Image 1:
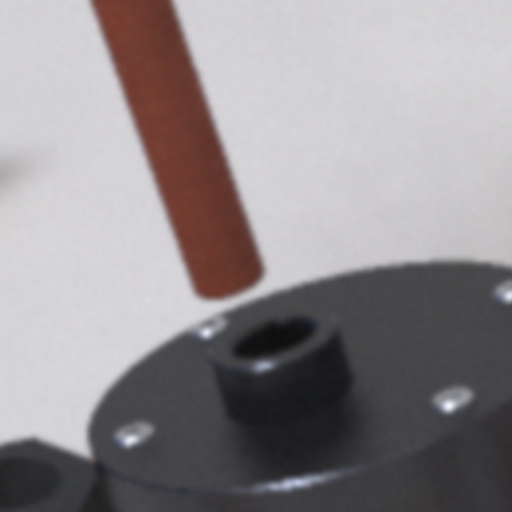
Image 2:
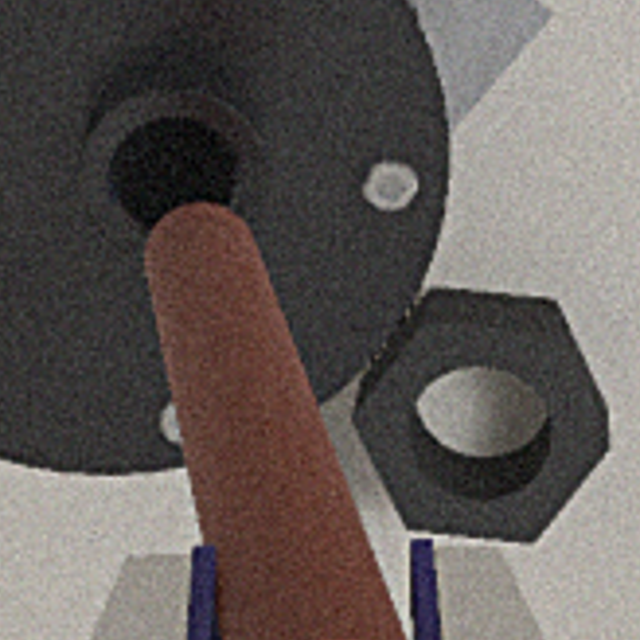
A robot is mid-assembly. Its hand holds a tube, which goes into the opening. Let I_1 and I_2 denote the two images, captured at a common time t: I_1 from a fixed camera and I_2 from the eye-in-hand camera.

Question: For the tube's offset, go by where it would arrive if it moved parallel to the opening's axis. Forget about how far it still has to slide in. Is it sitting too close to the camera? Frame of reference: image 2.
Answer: No
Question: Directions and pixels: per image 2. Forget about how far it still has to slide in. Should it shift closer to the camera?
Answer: Yes
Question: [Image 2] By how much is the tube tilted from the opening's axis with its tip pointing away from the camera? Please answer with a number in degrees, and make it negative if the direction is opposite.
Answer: 7
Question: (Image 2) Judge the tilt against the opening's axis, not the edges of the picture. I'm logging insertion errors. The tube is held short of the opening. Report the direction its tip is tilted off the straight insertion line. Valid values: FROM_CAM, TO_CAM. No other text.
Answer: FROM_CAM
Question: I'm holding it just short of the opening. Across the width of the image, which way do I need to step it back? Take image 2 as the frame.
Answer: To the left.
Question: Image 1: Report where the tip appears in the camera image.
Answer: [229, 279]
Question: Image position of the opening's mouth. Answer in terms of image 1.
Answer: [272, 337]
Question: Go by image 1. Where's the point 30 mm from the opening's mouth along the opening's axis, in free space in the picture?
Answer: [225, 179]
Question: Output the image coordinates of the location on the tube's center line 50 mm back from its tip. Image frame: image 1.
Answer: [141, 30]
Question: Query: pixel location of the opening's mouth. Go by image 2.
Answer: [174, 179]
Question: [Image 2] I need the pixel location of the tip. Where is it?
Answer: [200, 257]
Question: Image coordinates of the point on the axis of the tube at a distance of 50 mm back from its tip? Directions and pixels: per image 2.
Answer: [244, 408]
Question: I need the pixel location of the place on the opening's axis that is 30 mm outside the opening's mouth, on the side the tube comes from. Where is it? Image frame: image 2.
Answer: [174, 283]
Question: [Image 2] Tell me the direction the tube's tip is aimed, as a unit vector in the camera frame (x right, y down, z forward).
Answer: [-0.11, -0.27, 0.96]
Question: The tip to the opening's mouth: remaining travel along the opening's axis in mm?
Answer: 10.7 mm
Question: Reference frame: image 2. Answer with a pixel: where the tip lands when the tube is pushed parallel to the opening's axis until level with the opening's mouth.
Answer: [199, 221]
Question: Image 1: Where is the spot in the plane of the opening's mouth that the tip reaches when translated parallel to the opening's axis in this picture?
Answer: [245, 334]
